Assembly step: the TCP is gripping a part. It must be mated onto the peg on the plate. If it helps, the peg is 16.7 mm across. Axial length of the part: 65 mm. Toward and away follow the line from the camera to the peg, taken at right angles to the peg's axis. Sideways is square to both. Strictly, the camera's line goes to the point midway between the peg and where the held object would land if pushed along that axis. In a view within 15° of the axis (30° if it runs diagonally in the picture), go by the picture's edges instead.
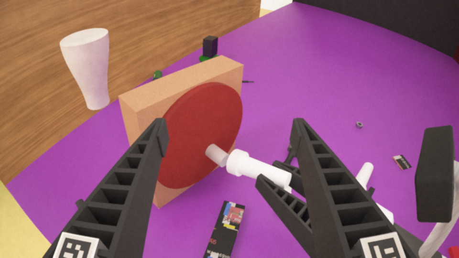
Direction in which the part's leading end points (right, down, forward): [-0.82, -0.26, 0.51]

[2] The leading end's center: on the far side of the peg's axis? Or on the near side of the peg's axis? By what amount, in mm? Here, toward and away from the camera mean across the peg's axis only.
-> Hard to tell from this view: somewhere between 17.0 mm to the near side and 6.0 mm to the near side. I'd look again from closer, or from another side.
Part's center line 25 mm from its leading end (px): (253, 168)

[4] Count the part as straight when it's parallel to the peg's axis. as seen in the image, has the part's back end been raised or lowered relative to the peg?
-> it's been raised.
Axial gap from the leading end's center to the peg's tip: 11.8 mm
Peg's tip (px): (225, 161)

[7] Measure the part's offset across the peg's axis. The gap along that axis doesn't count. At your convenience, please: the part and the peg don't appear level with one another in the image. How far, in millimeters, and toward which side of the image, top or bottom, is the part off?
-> Toward the top, 5.5 mm

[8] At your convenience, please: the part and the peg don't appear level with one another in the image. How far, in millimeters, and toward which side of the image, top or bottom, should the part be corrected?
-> Toward the bottom, 5.5 mm
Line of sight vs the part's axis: 62 degrees
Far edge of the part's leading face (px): (238, 164)
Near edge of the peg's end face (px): (222, 159)
